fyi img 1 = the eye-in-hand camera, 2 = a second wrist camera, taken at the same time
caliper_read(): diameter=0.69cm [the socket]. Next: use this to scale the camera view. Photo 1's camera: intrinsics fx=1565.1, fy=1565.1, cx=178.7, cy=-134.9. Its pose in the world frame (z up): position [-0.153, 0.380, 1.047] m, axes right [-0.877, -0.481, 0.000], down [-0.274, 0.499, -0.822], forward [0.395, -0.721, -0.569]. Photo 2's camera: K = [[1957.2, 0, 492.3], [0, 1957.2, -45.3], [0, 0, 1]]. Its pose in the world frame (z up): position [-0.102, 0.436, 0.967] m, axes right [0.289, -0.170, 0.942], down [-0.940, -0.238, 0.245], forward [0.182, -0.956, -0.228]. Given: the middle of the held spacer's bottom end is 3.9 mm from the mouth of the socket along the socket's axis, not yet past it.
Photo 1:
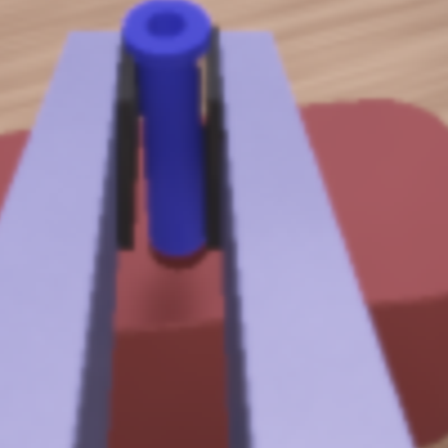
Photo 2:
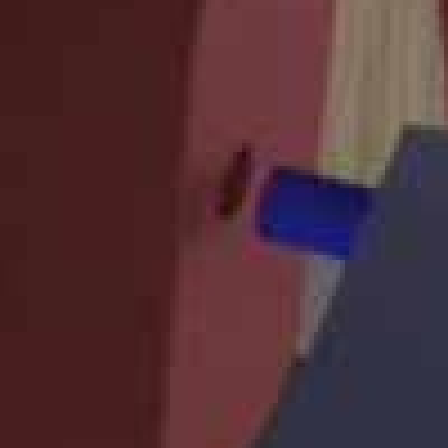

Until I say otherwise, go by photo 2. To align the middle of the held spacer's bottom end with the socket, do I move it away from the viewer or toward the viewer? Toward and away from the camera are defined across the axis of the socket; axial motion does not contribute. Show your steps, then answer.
Photo 2: tip at (270, 202), socket at (235, 183)
Photo 1: tip at (177, 232), socket at (178, 245)
Let g be the gap along the axis, d the offset away from photo 2's camera, and s the offset downward in photo 2
s ≈ 0.7 mm
In photo 2 it looks 3.3 mm out along the axis: 0.95 g + 0.32 d = 3.3
In photo 1 it looks -0.1 mm across the axis (right is positive): 0.45 d + 0.89 s = -0.1
Solving: g = 4.0 mm, d = -1.6 mm
Final answer: Away
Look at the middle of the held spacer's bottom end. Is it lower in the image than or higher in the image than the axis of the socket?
Lower
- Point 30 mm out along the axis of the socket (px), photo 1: (178, 41)
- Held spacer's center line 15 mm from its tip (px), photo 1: (172, 131)
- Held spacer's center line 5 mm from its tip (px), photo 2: (326, 216)
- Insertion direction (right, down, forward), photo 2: [-0.94, -0.25, 0.23]
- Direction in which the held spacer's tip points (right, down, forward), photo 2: [-0.95, -0.21, 0.23]
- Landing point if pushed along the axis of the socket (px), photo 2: (228, 189)
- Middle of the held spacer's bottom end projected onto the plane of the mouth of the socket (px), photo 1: (177, 257)
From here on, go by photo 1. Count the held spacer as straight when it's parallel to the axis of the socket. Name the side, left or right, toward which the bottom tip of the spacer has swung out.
right
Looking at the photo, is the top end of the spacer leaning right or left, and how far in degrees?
Left, 2°
